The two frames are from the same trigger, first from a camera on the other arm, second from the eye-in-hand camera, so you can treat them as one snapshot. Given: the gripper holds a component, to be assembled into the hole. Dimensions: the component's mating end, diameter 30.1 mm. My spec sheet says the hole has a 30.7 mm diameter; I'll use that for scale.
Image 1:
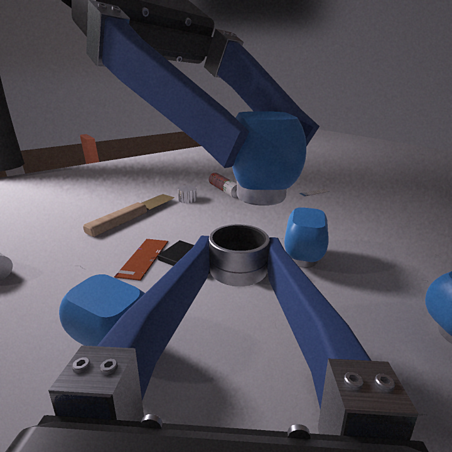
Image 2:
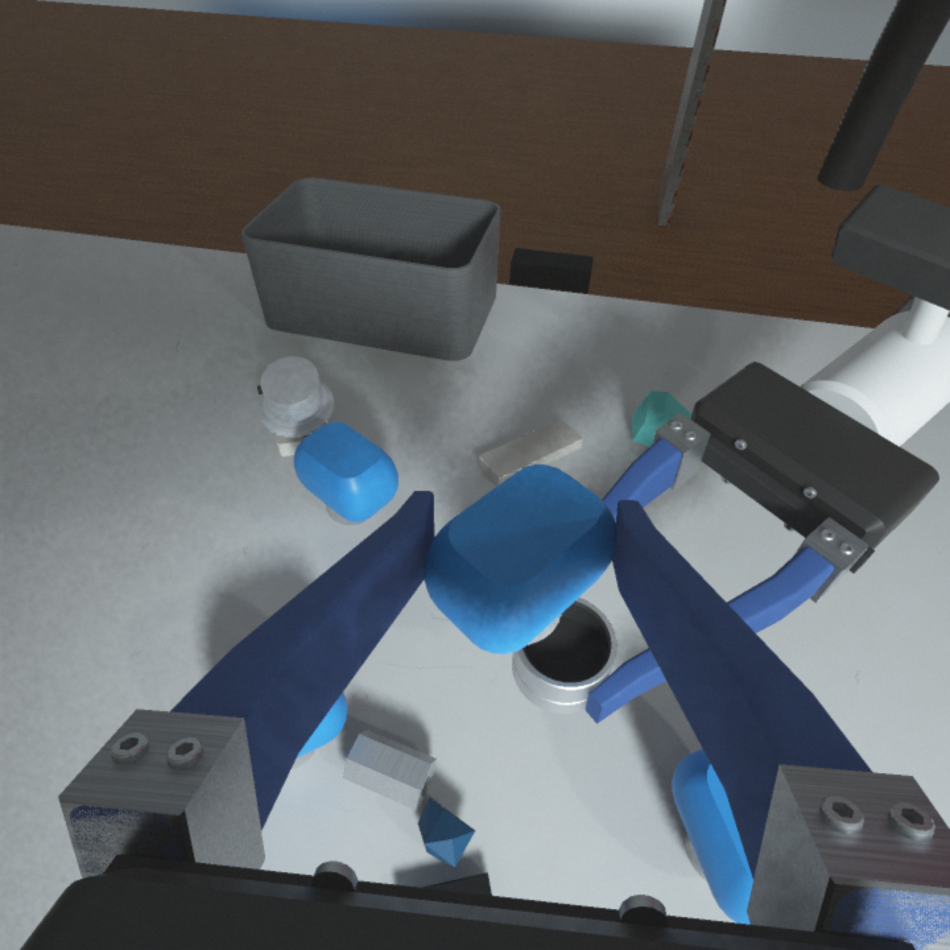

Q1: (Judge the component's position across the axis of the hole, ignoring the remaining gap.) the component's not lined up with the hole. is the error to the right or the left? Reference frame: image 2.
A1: to the left

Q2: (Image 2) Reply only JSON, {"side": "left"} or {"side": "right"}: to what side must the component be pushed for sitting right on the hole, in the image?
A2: {"side": "right"}

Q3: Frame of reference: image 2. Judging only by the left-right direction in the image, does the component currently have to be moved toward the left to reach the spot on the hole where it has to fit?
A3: No
